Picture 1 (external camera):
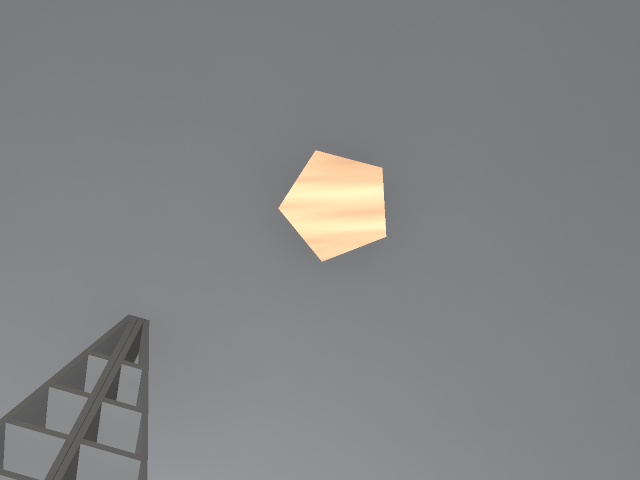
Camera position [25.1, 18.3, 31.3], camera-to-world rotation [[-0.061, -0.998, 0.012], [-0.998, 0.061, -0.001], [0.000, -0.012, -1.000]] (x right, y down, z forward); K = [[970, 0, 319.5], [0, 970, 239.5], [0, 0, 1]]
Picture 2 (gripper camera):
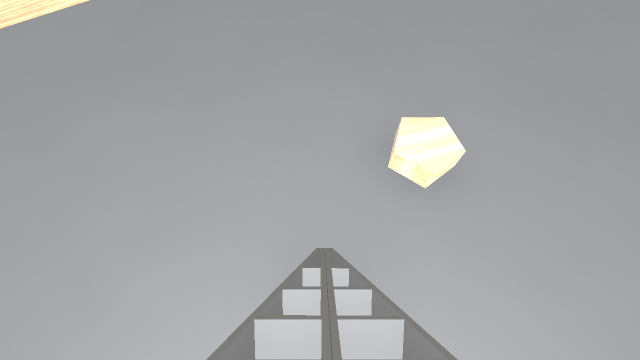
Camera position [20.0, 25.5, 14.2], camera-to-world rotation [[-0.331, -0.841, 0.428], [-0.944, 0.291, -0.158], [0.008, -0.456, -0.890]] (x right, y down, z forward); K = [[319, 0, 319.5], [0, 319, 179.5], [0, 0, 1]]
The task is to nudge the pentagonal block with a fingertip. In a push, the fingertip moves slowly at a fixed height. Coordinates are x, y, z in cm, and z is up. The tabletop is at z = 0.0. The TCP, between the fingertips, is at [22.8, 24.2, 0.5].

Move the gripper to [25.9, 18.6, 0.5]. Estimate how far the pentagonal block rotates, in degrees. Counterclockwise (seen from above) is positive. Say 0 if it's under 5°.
0

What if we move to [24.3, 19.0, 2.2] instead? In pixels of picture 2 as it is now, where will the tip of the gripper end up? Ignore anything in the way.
[428, 181]

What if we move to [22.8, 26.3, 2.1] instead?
[273, 271]

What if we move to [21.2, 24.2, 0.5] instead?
[337, 300]

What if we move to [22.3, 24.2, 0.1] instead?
[328, 276]
